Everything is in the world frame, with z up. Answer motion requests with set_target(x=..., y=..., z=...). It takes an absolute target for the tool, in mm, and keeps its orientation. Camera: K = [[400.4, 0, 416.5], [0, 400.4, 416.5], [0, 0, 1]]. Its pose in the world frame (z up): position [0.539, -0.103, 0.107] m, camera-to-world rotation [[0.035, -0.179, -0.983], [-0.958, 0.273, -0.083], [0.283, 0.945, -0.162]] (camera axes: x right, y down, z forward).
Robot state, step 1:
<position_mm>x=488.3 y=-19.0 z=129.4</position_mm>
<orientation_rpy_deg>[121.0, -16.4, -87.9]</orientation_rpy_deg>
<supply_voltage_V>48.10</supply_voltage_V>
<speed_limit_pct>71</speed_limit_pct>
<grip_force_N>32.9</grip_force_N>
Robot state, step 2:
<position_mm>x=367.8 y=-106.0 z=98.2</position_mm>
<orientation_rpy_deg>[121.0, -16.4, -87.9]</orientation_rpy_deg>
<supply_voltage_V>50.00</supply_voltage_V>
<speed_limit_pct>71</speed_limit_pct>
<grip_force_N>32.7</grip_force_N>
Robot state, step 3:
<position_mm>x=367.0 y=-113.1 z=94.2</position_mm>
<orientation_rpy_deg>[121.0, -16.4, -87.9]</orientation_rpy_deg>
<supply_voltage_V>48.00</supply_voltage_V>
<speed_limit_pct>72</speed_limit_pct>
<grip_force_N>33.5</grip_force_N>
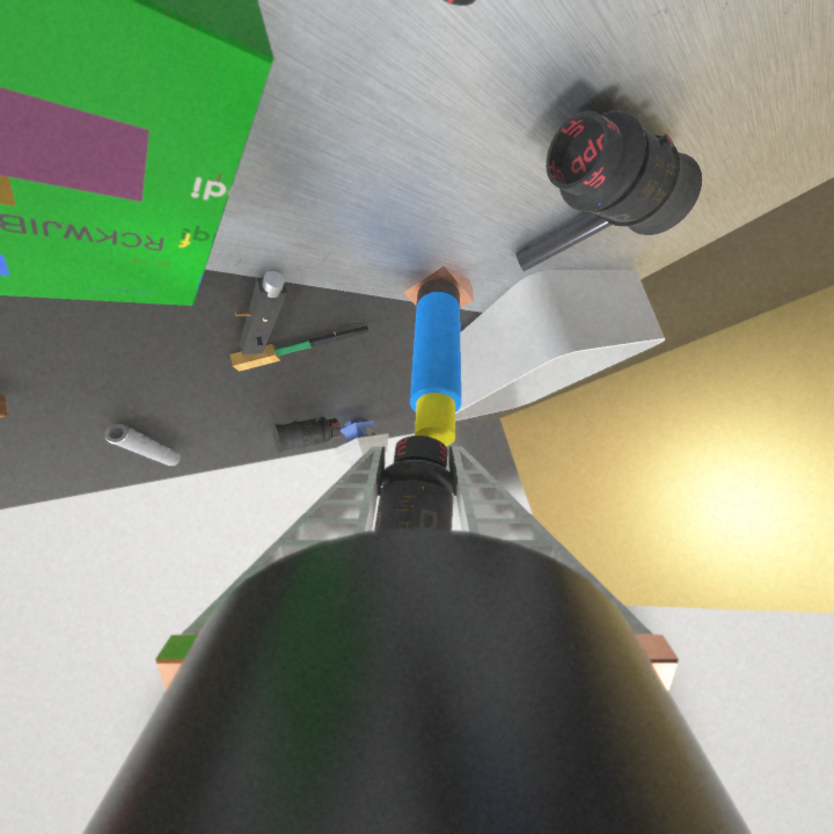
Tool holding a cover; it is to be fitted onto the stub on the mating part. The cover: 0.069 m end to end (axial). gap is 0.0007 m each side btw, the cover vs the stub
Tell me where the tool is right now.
x=367.0 y=-113.1 z=94.2

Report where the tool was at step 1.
x=488.3 y=-19.0 z=129.4
